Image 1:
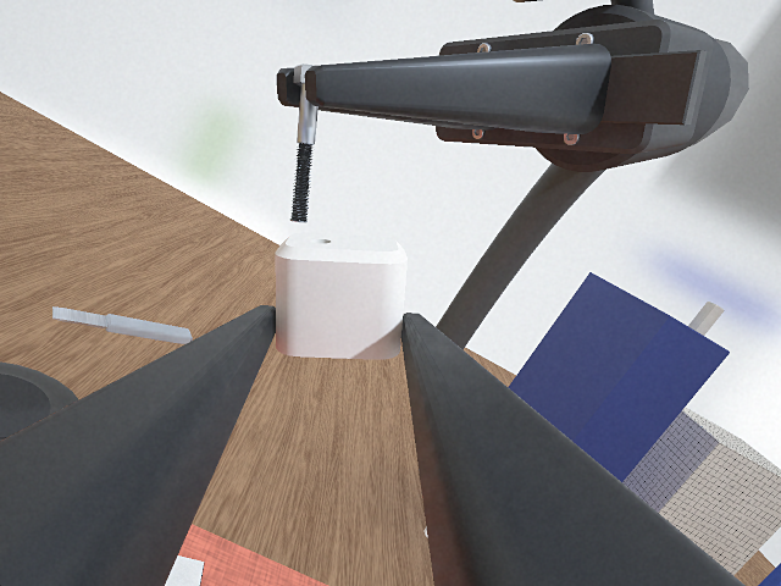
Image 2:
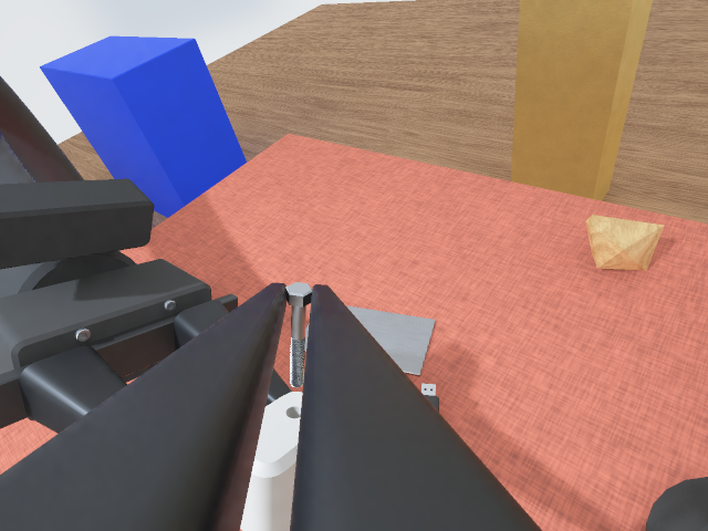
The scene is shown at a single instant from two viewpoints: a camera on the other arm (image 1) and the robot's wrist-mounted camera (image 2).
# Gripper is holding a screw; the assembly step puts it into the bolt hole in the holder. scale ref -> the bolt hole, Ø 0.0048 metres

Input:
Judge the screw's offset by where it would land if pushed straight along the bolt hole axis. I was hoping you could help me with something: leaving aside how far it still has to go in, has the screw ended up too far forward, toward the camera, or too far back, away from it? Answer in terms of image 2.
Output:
back
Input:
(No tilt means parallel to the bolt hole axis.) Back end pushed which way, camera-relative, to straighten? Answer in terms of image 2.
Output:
Away from the camera.
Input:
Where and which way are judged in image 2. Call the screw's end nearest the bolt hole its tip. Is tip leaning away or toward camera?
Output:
away
